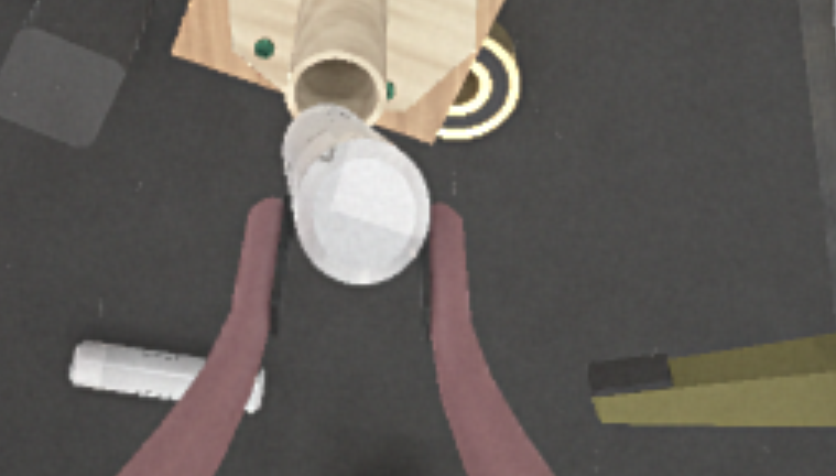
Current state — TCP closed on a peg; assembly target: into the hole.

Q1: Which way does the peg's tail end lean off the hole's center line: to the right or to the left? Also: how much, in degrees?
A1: 4 degrees right
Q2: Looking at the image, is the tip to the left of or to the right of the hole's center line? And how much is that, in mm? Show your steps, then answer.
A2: Tip at (325, 147), hole at (335, 95)
Gap along the axis ≈ 13.3 mm
Pushed straight in, it lands at (329, 104)
Its miss has a component of 5.3 px to the left
Scale that way ≈ 4.99 px/mm
Offset = 5.3 / 4.99 = 1.1 mm
Answer: 1.1 mm left
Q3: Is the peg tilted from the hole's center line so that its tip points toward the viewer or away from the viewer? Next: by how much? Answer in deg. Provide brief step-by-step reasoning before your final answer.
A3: If it were straight, the peg would be seen about 38° from end-on
It's seen about 6° from end-on
Its tail end leans 38 - 6 = 32° toward the viewer, so its tip points away from the viewer
Answer: 32 degrees away
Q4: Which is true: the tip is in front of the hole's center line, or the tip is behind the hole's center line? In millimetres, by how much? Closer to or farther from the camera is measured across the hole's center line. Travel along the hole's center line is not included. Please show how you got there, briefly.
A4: Tip at (325, 147), hole at (335, 95)
Gap along the axis ≈ 13.3 mm
Pushed straight in, it lands at (329, 104)
Its miss has a component of 9.8 px away from the viewer
Scale that way ≈ 4.24 px/mm
Offset = 9.8 / 4.24 = 2.3 mm
Answer: 2.3 mm behind
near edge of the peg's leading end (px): (327, 114)
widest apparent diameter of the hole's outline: 85 px
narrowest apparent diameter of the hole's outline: 72 px
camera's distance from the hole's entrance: 22.1 cm
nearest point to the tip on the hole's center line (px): (331, 138)
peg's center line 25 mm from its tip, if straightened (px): (315, 246)
